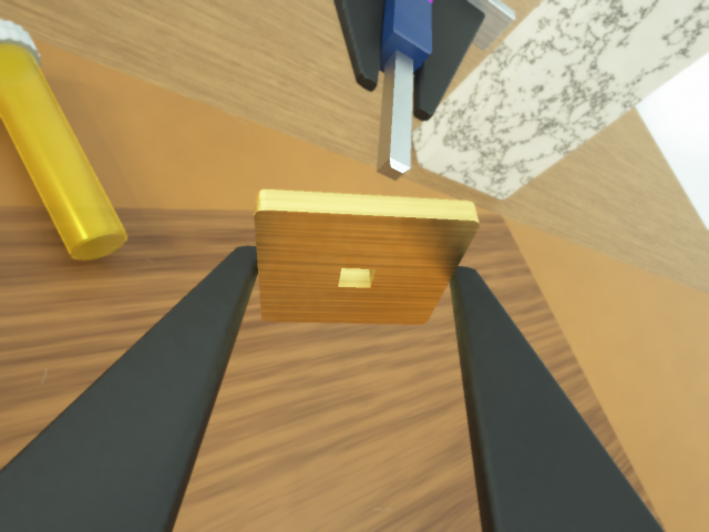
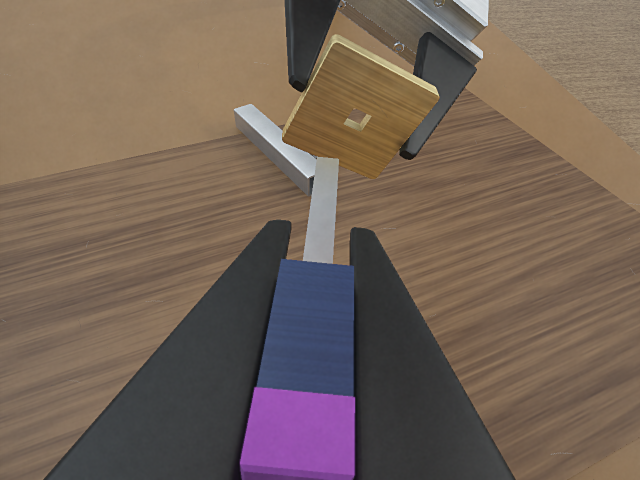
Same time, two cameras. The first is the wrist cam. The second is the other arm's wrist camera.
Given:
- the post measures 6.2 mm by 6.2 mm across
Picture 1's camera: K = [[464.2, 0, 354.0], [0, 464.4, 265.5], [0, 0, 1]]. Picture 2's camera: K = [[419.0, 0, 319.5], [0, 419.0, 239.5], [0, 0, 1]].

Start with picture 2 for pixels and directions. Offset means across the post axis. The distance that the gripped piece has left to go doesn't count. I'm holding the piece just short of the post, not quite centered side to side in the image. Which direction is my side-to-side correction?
Leftward.
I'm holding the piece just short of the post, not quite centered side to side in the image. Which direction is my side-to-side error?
Rightward.
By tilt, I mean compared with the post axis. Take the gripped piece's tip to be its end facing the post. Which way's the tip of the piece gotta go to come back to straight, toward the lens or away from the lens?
Toward
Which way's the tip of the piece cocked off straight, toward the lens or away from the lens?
Away
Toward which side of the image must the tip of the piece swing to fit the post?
Left
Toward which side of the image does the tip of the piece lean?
Right
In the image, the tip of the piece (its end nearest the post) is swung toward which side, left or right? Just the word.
right
